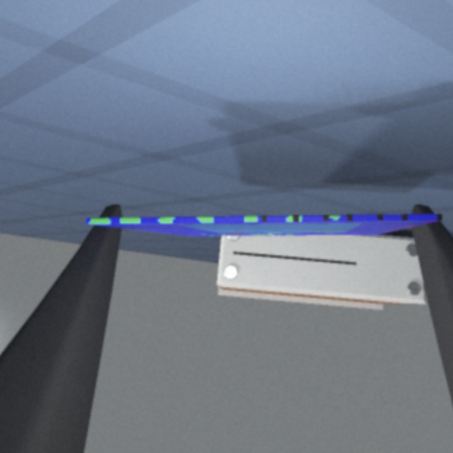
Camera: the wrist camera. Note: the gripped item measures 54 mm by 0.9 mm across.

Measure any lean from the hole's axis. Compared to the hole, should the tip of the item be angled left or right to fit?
Left.
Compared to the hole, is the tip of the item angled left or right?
Right.
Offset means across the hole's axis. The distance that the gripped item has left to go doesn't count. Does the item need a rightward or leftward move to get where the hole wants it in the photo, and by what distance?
Rightward, 10.5 mm
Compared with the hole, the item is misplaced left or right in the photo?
Left
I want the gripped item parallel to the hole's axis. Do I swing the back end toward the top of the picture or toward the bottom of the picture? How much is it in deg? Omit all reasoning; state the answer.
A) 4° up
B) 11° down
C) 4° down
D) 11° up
A
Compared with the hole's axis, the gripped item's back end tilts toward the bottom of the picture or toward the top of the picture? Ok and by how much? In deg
down, 4°
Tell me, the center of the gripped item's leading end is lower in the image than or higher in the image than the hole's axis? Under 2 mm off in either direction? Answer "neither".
neither
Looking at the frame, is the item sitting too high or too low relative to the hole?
Too high
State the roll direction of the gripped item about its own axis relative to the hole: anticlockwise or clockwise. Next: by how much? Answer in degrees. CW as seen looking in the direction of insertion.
anticlockwise, 5°
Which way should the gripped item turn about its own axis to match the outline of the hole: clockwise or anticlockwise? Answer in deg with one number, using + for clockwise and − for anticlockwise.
5
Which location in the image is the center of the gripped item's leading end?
[283, 234]
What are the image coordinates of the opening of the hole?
[294, 258]
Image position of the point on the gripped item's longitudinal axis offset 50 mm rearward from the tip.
[272, 227]
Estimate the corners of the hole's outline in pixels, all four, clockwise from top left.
[235, 251], [354, 261], [354, 265], [235, 254]
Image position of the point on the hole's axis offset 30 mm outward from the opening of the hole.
[301, 252]
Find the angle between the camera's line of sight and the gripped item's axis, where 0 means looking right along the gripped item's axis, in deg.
3°
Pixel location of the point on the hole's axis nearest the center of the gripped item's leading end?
[319, 237]
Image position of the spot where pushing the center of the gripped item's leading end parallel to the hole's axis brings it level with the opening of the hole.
[270, 255]
